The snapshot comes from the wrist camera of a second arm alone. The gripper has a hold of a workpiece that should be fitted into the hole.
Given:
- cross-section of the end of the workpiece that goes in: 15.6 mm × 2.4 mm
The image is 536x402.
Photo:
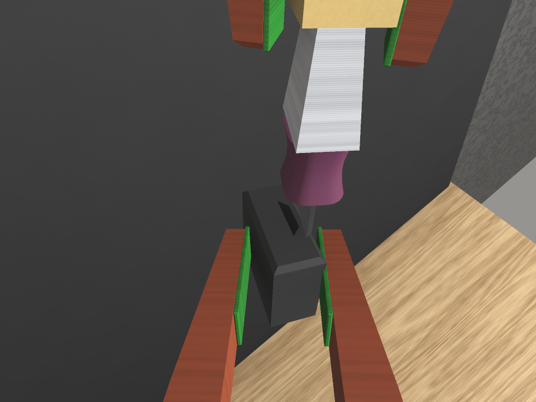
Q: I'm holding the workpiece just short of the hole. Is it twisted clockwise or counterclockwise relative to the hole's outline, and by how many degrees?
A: Clockwise, 10 degrees.
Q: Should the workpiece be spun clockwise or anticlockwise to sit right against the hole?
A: anticlockwise
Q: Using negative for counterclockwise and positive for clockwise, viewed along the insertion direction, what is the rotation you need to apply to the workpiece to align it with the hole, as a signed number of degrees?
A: -10°
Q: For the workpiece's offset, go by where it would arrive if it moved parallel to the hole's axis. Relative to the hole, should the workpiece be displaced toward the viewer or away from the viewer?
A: Away from the viewer
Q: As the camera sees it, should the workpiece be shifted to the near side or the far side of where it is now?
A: the far side
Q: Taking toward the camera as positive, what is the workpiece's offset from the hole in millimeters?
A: 1.8 mm
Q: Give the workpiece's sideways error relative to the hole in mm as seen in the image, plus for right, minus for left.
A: +5.6 mm
